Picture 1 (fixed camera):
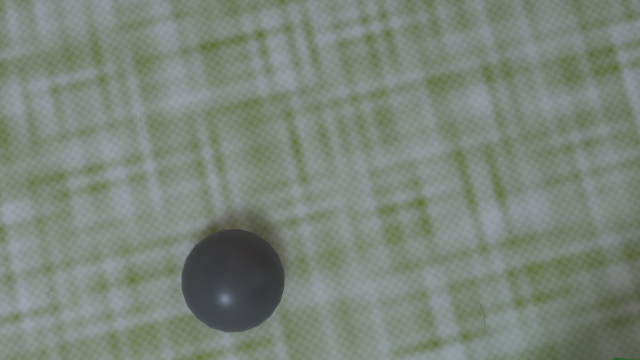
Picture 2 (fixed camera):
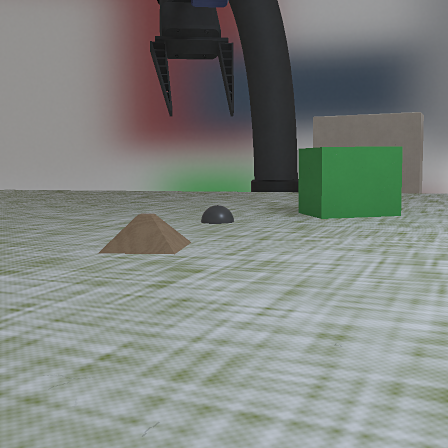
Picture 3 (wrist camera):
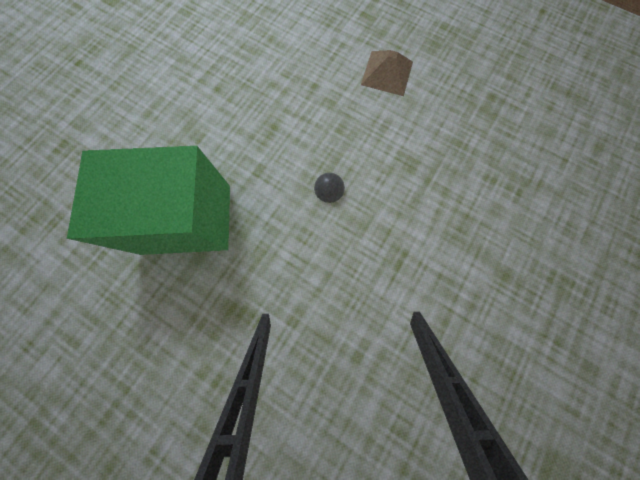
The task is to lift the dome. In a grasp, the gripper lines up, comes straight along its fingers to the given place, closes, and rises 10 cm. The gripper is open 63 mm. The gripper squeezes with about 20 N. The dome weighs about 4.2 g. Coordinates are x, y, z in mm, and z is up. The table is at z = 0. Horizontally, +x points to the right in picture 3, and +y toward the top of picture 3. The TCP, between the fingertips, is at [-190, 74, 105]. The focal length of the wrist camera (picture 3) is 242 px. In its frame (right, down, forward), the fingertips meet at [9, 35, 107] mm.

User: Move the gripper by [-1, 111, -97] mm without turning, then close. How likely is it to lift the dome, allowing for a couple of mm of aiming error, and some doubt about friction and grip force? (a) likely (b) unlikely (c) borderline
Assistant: c
